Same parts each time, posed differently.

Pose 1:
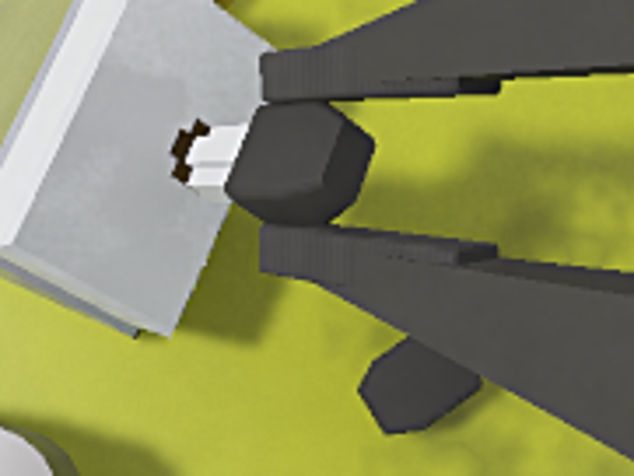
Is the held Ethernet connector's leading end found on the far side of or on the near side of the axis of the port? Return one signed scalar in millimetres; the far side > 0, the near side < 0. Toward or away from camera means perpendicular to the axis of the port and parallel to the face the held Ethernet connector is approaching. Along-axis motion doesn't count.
-1.2
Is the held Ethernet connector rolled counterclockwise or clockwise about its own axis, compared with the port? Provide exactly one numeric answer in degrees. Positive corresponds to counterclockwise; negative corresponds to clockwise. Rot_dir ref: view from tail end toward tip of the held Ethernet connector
-1
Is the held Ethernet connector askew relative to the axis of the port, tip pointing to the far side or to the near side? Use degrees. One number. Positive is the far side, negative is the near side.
0

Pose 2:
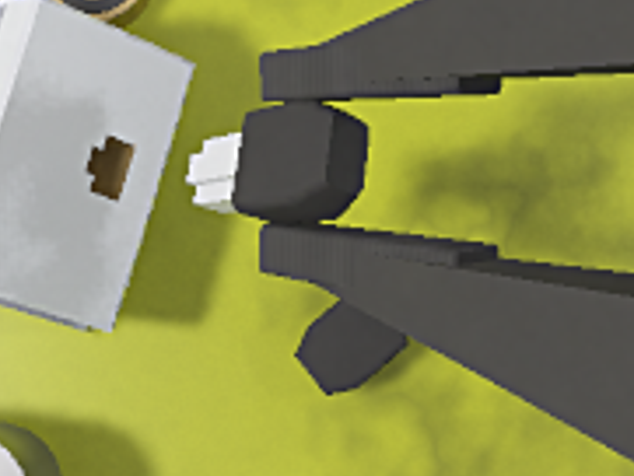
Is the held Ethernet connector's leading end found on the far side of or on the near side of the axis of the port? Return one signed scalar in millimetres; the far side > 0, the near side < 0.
5.3
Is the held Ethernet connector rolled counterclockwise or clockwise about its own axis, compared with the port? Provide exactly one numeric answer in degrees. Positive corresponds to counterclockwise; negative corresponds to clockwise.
4
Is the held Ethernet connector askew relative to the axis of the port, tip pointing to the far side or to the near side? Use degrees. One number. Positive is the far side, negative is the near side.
-1
